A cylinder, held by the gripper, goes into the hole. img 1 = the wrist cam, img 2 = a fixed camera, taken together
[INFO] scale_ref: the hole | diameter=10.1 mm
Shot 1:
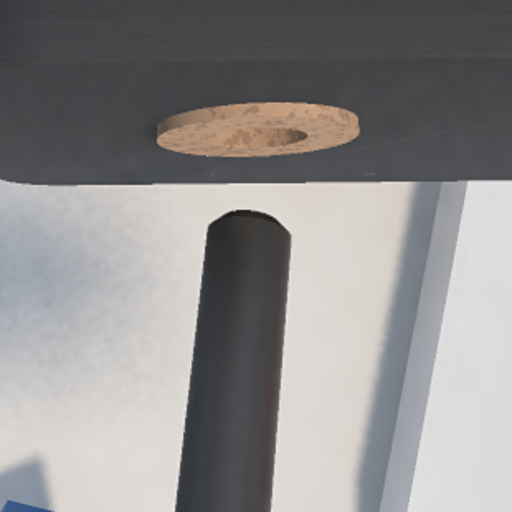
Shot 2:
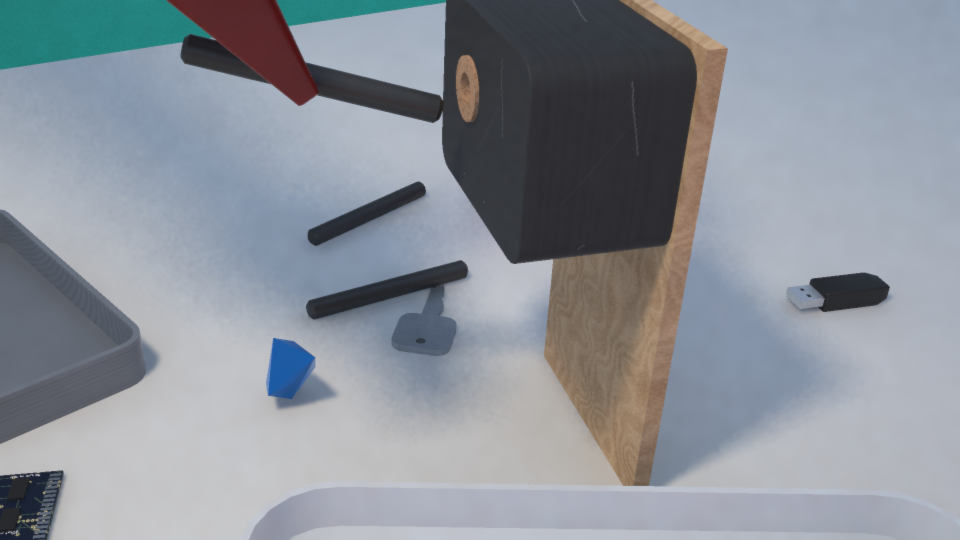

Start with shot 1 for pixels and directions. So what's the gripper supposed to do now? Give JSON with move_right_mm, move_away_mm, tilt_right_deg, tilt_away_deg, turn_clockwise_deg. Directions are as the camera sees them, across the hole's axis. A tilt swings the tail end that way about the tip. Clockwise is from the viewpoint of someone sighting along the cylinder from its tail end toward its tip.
{"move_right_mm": 1.1, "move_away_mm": -6.3, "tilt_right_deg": 8, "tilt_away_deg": 16, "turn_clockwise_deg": 0}

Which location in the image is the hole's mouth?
(256,138)

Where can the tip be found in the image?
(250,221)

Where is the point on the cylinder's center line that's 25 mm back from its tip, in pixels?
(226,466)

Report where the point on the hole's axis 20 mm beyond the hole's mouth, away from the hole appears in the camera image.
(267,341)

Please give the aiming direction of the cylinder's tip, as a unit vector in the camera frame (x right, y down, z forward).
[0.17, -0.86, 0.49]

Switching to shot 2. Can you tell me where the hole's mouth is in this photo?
(465,88)

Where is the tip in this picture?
(440,110)

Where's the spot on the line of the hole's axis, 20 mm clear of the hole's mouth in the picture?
(401,93)

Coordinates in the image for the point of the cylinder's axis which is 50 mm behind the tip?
(277,70)

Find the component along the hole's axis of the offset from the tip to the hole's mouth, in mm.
7.6 mm

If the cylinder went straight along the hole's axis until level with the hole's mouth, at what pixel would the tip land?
(464,108)

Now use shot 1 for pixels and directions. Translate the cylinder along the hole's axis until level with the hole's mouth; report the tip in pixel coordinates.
(246,150)

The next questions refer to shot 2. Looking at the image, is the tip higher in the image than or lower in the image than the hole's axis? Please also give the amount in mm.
lower, 5.9 mm

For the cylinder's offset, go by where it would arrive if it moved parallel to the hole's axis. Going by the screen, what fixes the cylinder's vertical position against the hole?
Bring it higher

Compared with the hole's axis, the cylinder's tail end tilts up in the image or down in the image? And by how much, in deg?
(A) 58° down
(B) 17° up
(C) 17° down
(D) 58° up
B
